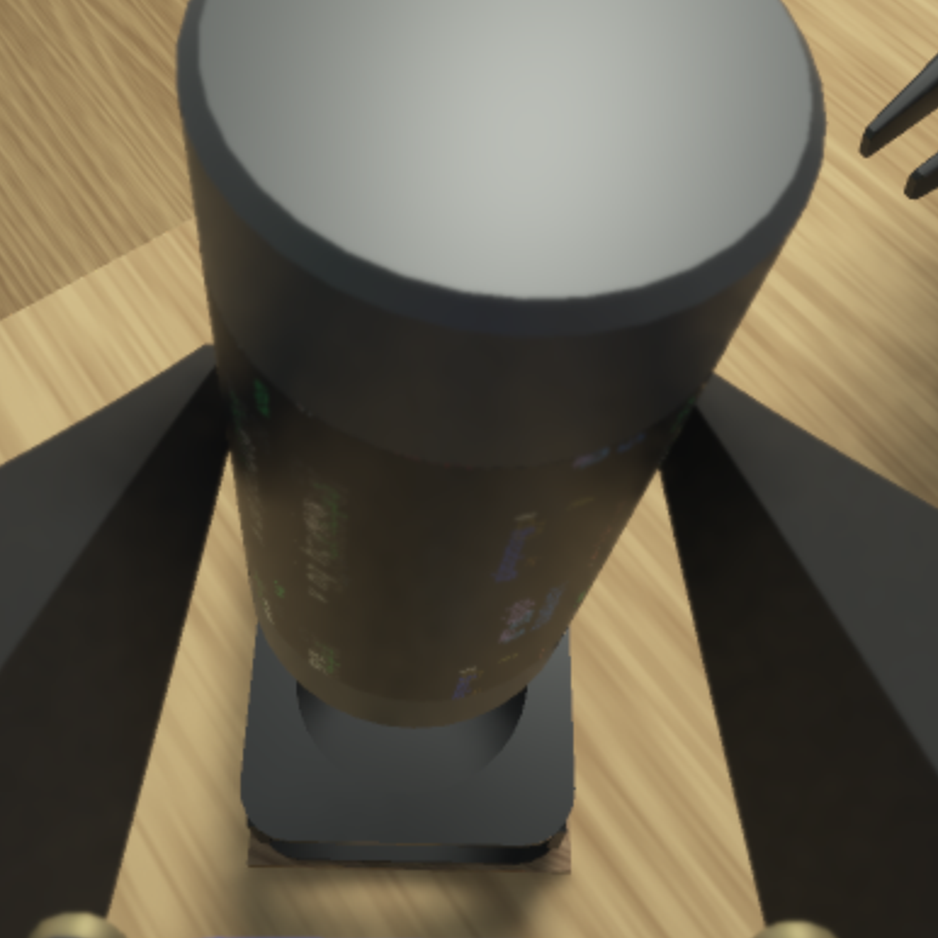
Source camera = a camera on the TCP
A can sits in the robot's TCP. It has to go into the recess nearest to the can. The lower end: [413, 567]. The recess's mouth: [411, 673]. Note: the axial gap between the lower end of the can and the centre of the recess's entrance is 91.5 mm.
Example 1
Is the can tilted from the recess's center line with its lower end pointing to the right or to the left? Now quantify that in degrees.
5.3° left

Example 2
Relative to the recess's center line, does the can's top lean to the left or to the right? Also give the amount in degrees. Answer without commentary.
5.3° right

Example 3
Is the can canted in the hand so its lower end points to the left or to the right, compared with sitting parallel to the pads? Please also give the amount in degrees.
4.8° left

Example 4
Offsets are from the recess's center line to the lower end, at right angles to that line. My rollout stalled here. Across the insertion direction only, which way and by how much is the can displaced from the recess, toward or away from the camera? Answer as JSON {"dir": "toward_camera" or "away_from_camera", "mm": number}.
{"dir": "toward_camera", "mm": 9.6}

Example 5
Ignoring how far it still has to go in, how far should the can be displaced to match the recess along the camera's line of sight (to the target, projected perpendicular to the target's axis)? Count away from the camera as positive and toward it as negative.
+9.6 mm

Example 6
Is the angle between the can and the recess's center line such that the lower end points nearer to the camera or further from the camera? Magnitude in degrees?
0.9° further

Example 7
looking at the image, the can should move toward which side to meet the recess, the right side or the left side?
the left side

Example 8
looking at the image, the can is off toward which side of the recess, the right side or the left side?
the right side

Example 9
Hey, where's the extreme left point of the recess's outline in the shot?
[296, 683]

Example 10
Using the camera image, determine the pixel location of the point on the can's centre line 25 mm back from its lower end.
[424, 507]

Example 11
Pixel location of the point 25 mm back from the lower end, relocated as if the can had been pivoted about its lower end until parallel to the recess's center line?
[408, 505]

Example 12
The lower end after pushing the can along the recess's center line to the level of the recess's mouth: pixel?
[423, 712]

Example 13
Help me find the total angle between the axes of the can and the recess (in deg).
5.4
